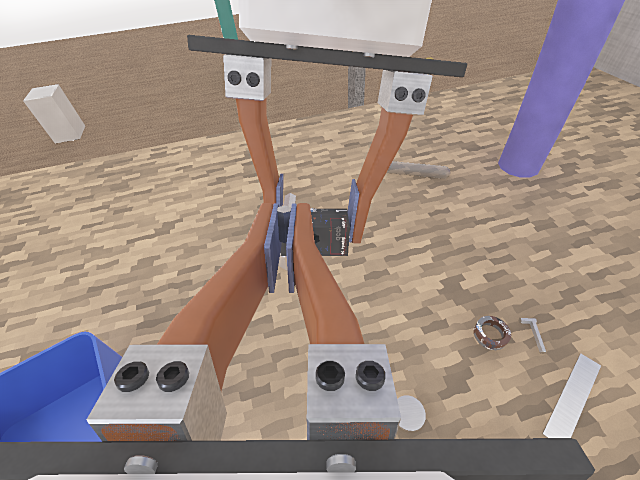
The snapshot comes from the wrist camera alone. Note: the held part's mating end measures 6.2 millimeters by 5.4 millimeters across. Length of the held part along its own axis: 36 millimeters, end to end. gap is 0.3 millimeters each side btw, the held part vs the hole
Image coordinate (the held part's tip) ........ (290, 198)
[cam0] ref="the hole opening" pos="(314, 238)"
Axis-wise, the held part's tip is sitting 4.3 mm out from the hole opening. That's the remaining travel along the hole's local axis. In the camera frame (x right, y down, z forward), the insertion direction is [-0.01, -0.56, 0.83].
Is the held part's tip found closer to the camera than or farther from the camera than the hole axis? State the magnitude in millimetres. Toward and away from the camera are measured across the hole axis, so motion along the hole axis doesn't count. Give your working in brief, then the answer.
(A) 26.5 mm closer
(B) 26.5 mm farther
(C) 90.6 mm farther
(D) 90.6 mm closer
Tip at (290, 198), hole at (314, 238)
Gap along the axis ≈ 4.3 mm
Pushed straight in, it lands at (291, 194)
Its miss has a component of 42.7 px closer to the camera
Scale that way ≈ 1.61 px/mm
Offset = 42.7 / 1.61 = 26.5 mm
Answer: A
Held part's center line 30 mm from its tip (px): (286, 229)
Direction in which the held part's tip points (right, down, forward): [-0.01, -0.56, 0.83]
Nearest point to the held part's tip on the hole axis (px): (314, 243)
